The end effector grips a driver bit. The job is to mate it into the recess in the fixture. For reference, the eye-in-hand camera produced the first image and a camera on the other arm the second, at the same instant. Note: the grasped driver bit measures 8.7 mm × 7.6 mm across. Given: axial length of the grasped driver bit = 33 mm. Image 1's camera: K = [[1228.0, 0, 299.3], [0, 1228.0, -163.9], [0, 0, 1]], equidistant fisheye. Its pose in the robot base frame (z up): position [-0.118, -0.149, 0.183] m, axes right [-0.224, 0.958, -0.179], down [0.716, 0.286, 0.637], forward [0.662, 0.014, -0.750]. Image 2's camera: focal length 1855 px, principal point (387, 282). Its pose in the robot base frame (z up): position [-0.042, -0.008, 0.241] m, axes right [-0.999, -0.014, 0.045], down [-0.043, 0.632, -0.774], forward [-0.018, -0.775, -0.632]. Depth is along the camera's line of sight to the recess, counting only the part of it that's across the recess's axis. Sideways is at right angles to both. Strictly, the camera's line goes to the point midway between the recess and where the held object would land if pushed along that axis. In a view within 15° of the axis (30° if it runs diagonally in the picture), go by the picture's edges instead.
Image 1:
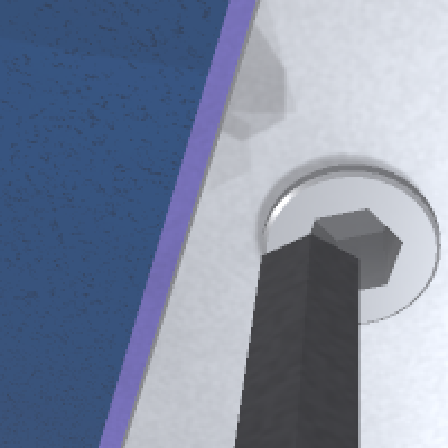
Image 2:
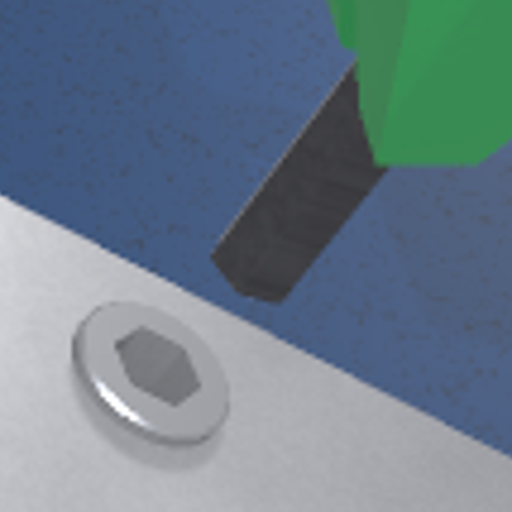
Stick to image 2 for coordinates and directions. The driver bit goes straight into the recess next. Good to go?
No. Turn the driver bit 16° clockwise, as seen from its back end. Move the driver bit 1.0 mm to the left and 4.9 mm toward the viewer. Then slide it straight in.
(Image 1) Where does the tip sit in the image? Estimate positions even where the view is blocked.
(310, 277)
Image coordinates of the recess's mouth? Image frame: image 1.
(351, 252)
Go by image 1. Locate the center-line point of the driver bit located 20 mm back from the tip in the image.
(299, 434)
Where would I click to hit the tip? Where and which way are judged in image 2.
(249, 272)
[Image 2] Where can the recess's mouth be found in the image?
(158, 365)
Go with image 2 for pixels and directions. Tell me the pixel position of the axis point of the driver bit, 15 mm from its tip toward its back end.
(336, 158)
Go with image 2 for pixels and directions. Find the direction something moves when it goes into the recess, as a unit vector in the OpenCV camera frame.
[-0.57, 0.63, 0.53]
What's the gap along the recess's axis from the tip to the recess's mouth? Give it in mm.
10.9 mm
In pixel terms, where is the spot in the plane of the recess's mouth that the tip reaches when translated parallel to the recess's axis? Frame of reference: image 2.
(187, 347)
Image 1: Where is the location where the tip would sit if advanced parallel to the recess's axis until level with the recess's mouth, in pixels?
(313, 215)
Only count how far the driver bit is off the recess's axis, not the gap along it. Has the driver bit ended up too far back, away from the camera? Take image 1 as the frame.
No
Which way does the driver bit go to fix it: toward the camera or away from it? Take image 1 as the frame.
Away from the camera, 3.6 mm.
